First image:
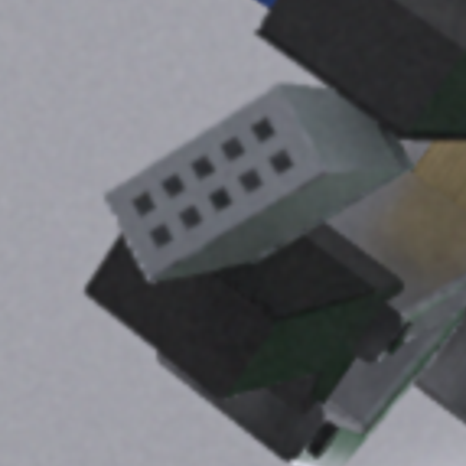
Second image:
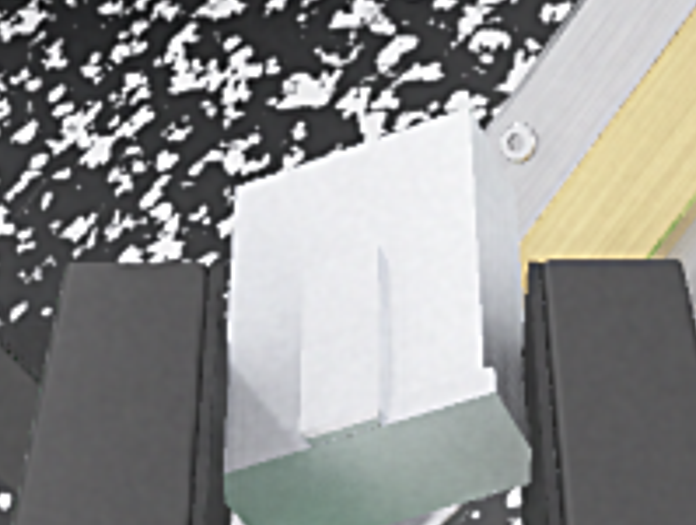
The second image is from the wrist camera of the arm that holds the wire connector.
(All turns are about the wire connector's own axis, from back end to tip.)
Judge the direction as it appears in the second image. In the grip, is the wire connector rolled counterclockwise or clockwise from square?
Counterclockwise
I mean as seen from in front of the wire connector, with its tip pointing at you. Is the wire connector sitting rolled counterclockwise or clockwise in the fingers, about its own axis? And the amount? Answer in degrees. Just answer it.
24° clockwise
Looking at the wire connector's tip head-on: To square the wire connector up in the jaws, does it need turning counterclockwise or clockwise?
Counterclockwise
